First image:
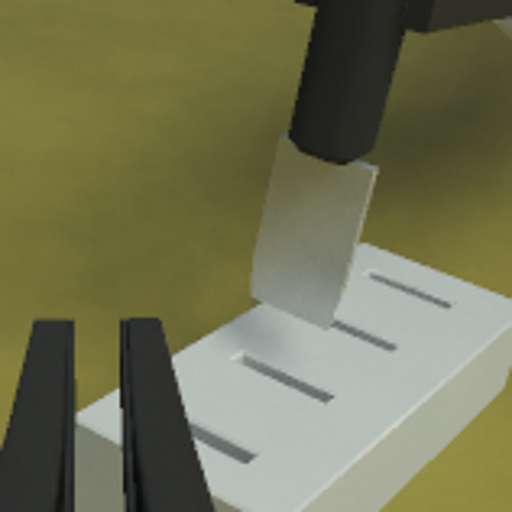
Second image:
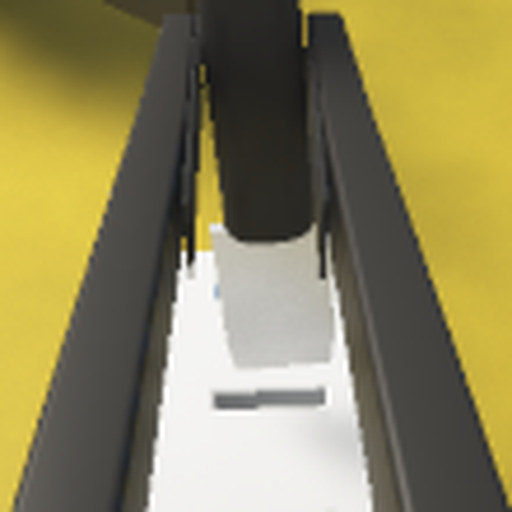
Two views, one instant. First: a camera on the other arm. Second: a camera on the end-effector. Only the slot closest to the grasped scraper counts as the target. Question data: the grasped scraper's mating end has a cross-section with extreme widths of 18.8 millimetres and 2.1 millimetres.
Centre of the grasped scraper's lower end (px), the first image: [289, 312]
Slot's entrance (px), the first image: [283, 375]
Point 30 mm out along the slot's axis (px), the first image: [313, 236]
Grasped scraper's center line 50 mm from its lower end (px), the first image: [350, 61]
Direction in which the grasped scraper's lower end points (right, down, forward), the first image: [-0.13, 0.83, 0.54]
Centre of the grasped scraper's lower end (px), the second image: [283, 364]
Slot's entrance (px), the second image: [270, 397]
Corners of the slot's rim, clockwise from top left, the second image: [215, 391], [325, 387], [326, 403], [215, 407]
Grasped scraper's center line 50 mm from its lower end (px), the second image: [261, 138]
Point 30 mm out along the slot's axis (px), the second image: [264, 287]
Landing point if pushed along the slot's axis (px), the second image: [285, 406]
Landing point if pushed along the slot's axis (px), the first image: [277, 366]
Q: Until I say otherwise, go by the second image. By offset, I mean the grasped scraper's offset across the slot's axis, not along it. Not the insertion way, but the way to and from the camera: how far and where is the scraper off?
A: 2 mm too close to the camera
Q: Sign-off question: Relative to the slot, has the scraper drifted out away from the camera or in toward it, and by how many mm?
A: In toward the camera, 2 mm
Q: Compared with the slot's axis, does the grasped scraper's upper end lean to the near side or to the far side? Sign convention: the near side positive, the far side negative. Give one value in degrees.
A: -1
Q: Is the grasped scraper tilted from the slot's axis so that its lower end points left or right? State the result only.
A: Right
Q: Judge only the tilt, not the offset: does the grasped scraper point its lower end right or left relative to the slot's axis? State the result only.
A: Right
